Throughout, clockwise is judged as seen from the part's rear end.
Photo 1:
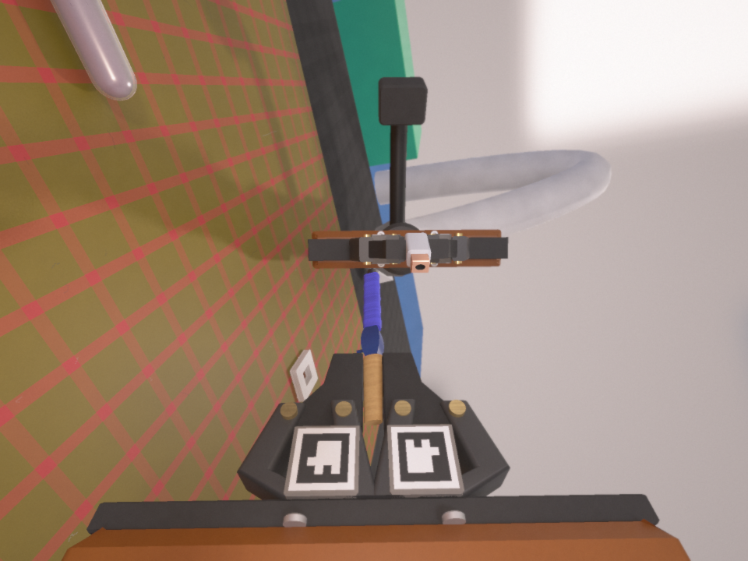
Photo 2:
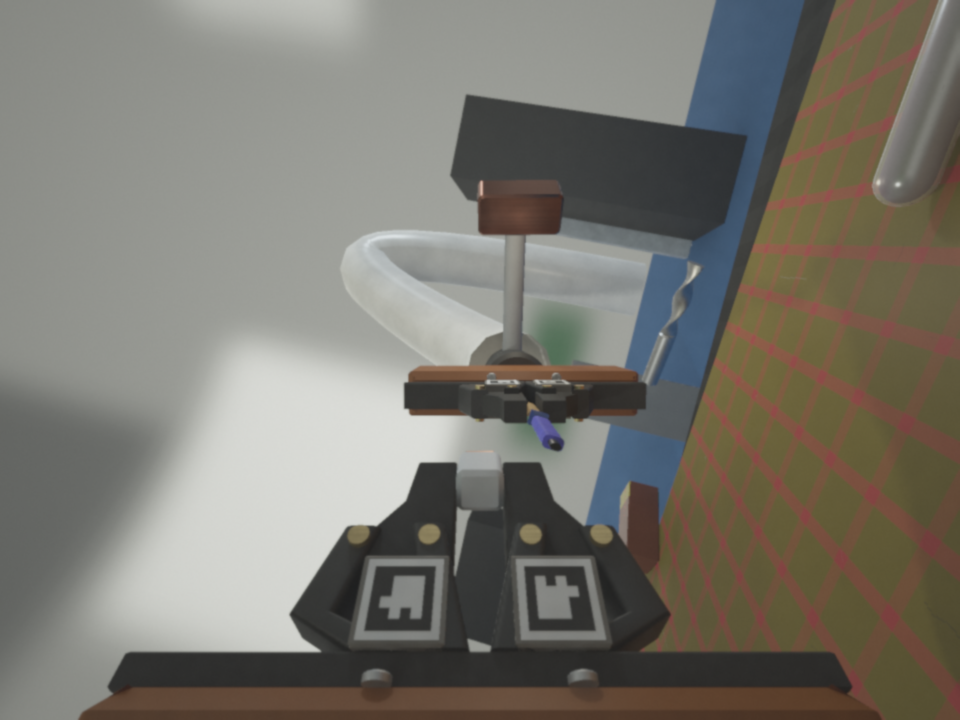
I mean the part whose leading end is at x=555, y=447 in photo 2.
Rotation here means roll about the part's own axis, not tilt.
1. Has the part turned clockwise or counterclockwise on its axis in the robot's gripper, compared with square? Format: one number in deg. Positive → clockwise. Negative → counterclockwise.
-17

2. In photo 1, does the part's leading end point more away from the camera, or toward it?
Away
